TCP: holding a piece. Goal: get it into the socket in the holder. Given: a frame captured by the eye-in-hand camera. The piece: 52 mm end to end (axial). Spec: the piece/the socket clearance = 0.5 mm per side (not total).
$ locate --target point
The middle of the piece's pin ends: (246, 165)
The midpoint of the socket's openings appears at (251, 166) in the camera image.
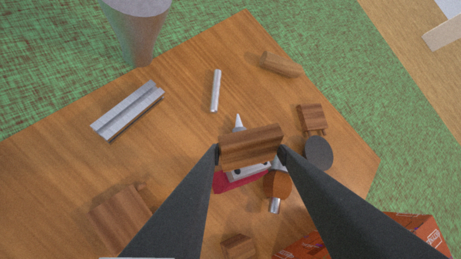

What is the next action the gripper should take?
Tilt the piece's rear end 18° right and 2° toward the bottom of the picture, pivoting on its leading end. Twist it 9° counterclockwise, as seen from its rear end. Shift the piece 7.7 mm right and 2.0 mm toward the top of the picture. Then slide it straight in.
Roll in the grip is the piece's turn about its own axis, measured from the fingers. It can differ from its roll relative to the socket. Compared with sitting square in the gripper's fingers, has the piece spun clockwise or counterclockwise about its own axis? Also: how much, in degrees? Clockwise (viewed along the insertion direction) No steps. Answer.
15° counterclockwise
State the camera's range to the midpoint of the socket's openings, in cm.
18.7 cm
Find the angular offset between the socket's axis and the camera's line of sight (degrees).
31
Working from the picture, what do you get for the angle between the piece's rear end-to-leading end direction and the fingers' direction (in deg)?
48
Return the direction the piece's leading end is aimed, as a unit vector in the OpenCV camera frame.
[0.00, 0.54, 0.84]
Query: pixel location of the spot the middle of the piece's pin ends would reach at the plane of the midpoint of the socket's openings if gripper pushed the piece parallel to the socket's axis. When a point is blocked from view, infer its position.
(243, 167)
